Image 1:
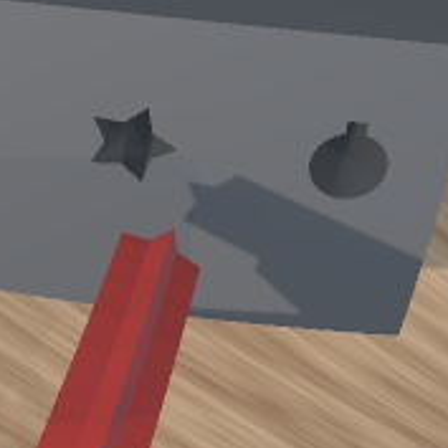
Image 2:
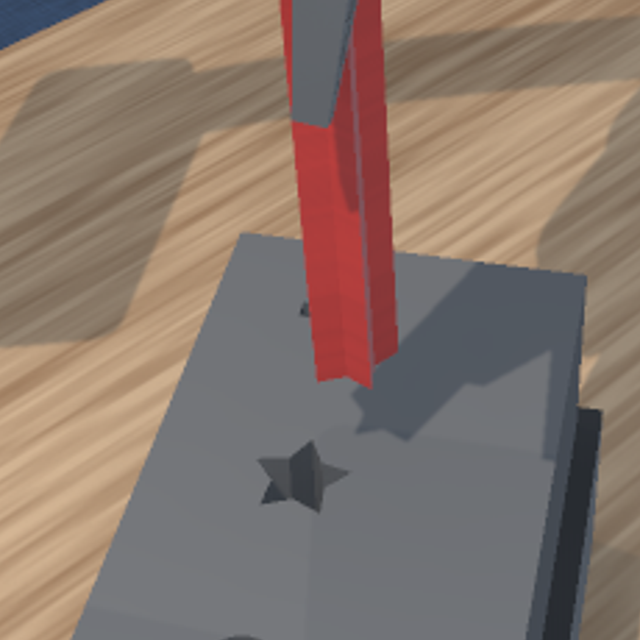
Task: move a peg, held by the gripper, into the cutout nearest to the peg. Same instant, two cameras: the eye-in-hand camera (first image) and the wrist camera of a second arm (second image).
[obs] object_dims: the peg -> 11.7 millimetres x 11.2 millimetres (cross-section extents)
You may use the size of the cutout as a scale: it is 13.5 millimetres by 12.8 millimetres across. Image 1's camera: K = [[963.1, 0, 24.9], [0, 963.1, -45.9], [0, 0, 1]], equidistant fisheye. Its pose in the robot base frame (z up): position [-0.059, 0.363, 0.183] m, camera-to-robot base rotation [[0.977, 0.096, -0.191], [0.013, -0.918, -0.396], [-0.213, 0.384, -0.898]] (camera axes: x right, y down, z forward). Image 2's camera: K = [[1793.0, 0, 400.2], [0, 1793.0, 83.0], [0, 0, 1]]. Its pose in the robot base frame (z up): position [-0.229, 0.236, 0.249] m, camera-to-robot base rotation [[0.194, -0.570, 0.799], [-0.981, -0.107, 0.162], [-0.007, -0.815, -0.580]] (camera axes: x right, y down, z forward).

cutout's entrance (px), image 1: [130, 144]
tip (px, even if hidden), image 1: [156, 256]
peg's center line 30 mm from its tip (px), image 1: [102, 417]
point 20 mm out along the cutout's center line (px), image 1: [111, 228]
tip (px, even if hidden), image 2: [352, 360]
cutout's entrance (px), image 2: [299, 477]
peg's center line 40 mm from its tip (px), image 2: [335, 138]
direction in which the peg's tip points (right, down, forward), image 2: [0.03, 0.76, 0.65]
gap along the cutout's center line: 1.71 cm
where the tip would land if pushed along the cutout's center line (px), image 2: [355, 450]
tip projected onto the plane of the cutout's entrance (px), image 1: [168, 183]
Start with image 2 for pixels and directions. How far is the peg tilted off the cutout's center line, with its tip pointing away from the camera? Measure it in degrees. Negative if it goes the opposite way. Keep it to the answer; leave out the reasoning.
5
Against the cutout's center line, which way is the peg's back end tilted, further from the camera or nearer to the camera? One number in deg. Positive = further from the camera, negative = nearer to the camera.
-5
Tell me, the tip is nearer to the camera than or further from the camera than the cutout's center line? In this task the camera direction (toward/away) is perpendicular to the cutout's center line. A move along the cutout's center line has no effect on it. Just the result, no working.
further
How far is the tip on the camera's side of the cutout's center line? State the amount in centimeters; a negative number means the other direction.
-0.44
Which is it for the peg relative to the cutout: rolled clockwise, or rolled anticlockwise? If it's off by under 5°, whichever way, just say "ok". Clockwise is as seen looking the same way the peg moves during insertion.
ok
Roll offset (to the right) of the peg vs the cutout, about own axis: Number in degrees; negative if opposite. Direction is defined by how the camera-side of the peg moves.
0
